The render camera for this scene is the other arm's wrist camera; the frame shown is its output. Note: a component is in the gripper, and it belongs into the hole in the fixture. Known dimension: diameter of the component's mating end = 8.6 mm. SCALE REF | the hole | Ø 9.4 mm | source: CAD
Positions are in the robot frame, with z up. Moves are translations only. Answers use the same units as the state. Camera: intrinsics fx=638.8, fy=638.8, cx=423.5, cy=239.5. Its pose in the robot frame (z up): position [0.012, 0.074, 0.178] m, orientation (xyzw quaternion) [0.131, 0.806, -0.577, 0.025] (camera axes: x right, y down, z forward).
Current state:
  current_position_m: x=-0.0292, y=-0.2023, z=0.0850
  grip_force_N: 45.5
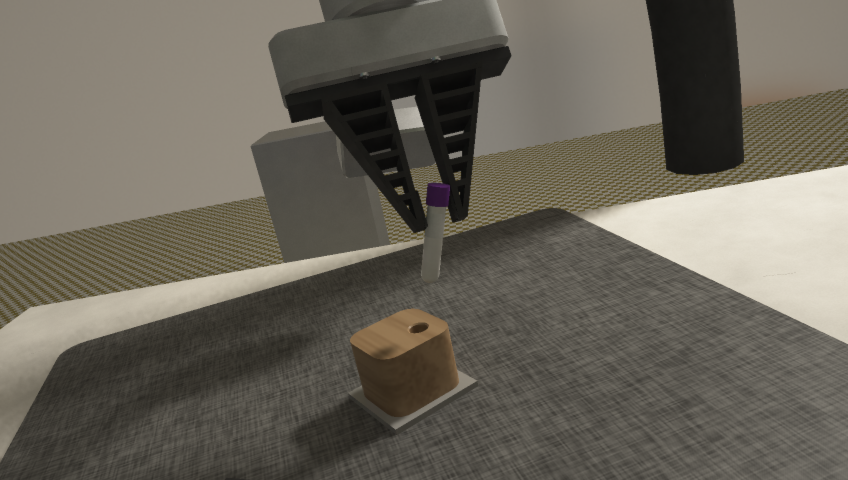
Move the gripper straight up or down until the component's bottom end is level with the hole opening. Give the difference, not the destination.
x=0.0000, y=0.0000, z=-0.0235
